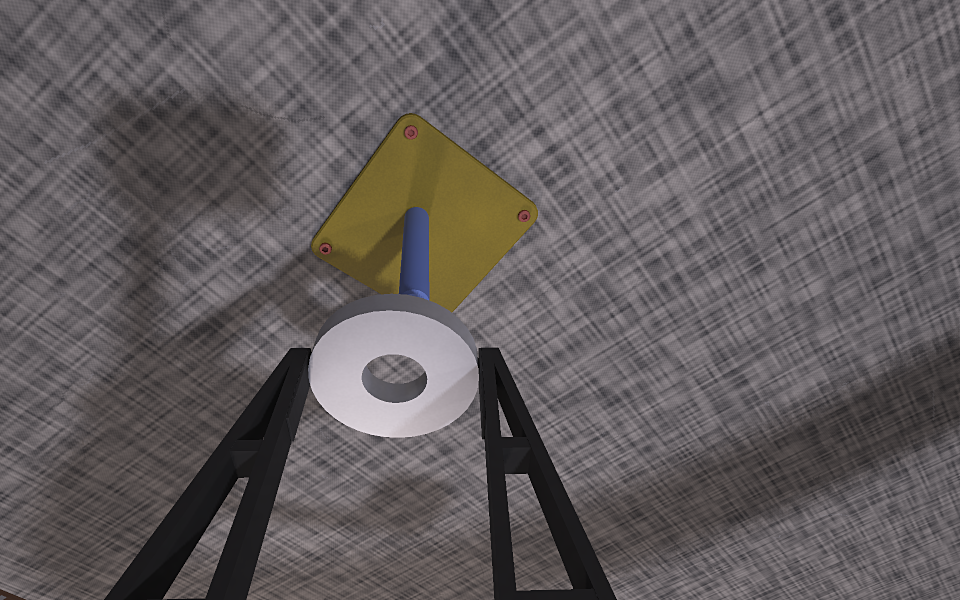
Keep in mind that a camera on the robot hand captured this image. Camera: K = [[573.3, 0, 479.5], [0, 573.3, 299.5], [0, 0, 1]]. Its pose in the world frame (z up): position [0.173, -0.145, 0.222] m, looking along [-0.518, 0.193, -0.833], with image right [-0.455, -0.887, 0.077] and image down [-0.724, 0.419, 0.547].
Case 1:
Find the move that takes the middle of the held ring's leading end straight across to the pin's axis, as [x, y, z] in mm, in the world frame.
[-3.7, -1.9, 0.0]

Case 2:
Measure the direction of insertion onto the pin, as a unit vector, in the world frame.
[0.00, 0.00, -1.00]

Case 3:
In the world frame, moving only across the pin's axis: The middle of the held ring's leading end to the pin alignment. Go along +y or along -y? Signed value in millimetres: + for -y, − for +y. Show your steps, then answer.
Move right ≈ 3.6 mm, along [-0.55, -0.83, 0.00]
Move farther from the camera ≈ 2.0 mm, along [-0.83, 0.55, 0.00]
y: 3.6 × -0.83 + 2.0 × 0.55 = -1.9 mm
Answer: 1.9

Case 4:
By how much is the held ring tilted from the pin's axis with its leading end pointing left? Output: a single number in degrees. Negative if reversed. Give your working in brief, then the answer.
Leading end at (396, 360)
10 mm back along its center line: (393, 389)
If it were straight, that would be at (394, 388)
The difference has a component of 1.5 px left
At about 4.42 px/mm, that's 1.5 / 4.42 = 0.3 mm
Its back end leans asin(0.3 / 10) = 2° that way, so its leading end points right
Answer: -2

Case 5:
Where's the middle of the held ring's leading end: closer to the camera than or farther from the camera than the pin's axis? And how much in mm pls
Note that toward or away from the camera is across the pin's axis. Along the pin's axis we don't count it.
Closer, 2.0 mm

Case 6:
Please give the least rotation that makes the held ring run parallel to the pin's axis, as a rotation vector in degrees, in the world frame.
[2, 0, 0]

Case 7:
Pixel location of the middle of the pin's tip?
(413, 304)

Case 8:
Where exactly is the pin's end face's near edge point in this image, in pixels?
(414, 293)

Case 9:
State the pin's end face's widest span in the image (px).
25 px

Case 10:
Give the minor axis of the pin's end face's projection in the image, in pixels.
21 px

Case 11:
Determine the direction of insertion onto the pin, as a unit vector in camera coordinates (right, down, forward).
[-0.08, -0.55, 0.83]

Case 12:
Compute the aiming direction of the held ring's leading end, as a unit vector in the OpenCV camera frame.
[-0.04, -0.57, 0.82]

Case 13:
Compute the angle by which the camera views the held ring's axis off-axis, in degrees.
41°
